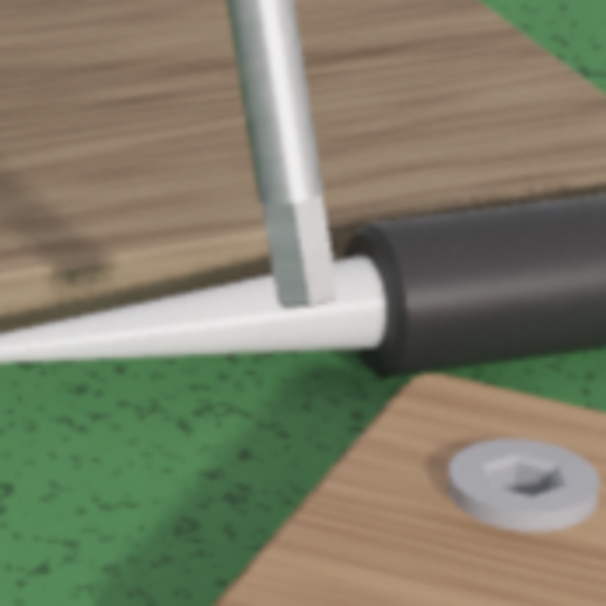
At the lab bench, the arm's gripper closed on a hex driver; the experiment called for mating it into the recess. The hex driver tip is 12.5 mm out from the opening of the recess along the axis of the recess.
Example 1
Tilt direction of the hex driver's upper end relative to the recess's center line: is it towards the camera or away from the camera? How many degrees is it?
Away, 15°
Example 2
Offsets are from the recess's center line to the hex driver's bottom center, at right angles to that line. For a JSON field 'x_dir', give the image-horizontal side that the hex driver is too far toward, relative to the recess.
left
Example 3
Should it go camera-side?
Yes.
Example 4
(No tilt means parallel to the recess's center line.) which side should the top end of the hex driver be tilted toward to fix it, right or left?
right
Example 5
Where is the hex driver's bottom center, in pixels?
(307, 303)
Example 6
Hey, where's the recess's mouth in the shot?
(524, 475)
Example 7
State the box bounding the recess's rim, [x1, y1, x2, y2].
[490, 458, 558, 492]
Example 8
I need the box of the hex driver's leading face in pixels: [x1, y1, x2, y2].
[277, 296, 337, 310]
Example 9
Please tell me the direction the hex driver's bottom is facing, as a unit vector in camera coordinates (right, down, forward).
[0.16, 0.97, 0.18]
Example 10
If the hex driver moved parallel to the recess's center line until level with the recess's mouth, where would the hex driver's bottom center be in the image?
(299, 423)
